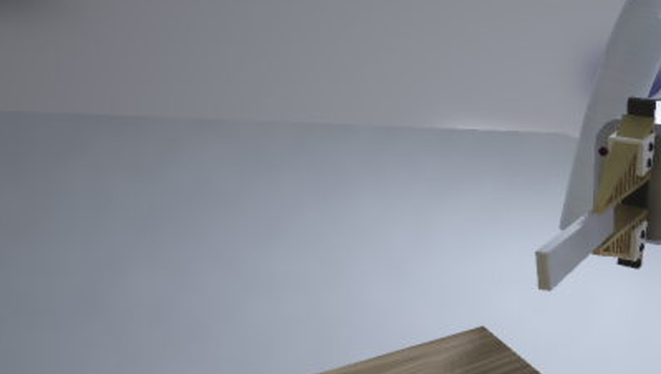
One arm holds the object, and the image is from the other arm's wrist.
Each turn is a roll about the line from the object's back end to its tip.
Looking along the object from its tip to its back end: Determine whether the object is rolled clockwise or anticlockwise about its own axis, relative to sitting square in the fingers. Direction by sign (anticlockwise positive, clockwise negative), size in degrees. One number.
7

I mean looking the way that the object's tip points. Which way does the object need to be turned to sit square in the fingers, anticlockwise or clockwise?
Anticlockwise

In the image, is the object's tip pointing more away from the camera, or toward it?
Toward
